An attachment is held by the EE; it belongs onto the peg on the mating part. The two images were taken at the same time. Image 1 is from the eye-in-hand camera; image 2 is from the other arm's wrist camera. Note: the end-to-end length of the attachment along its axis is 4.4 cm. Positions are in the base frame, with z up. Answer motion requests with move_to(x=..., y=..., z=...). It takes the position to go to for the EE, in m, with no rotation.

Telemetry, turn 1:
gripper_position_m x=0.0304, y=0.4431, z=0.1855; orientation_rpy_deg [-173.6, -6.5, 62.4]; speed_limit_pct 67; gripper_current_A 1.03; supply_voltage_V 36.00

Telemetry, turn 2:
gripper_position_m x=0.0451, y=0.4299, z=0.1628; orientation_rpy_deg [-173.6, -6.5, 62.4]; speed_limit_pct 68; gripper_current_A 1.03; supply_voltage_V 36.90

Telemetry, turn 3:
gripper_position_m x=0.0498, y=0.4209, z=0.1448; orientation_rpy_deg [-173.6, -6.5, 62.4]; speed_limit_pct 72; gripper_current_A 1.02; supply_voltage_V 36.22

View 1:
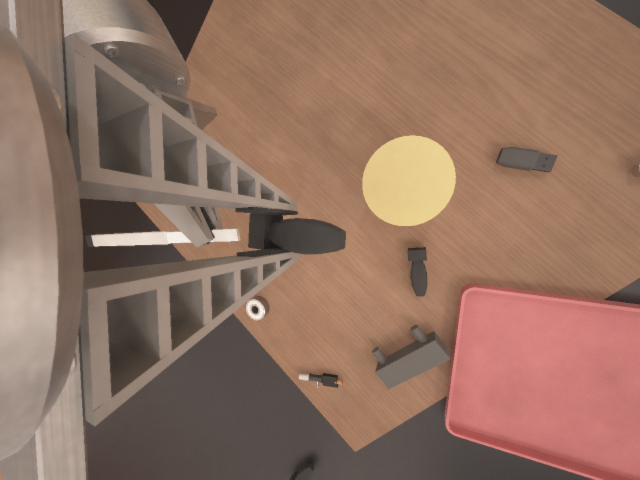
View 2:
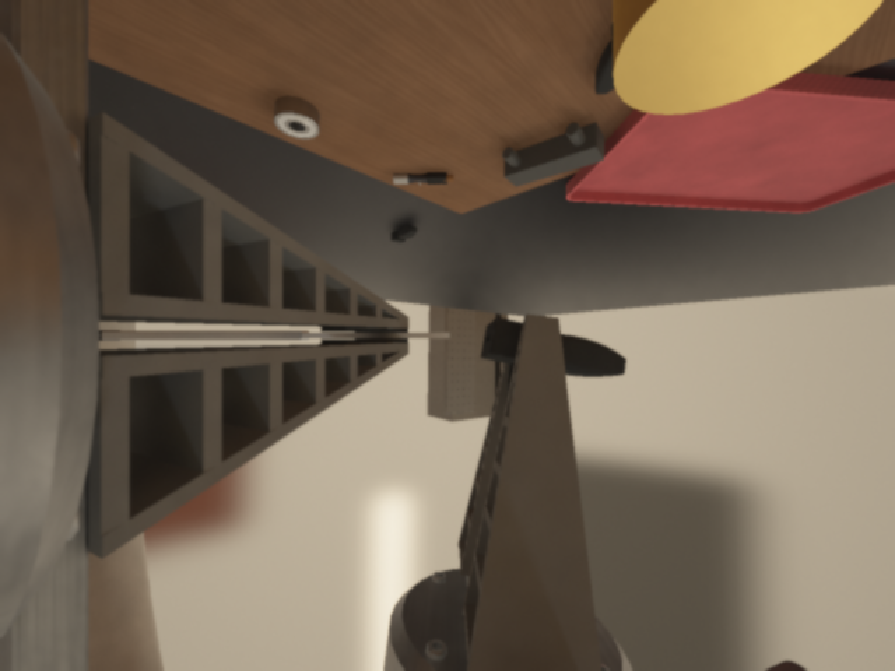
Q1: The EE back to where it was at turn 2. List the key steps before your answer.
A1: Now at x=0.0498, y=0.4209, z=0.1448
Move by x=-0.0047, y=0.0090, z=0.0180
x: 0.0498 - 0.0047 = 0.0451
y: 0.4209 + 0.0090 = 0.4299
z: 0.1448 + 0.0180 = 0.1628
Answer: move_to(x=0.0451, y=0.4299, z=0.1628)
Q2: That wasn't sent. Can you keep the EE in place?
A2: move_to(x=0.0498, y=0.4209, z=0.1448)
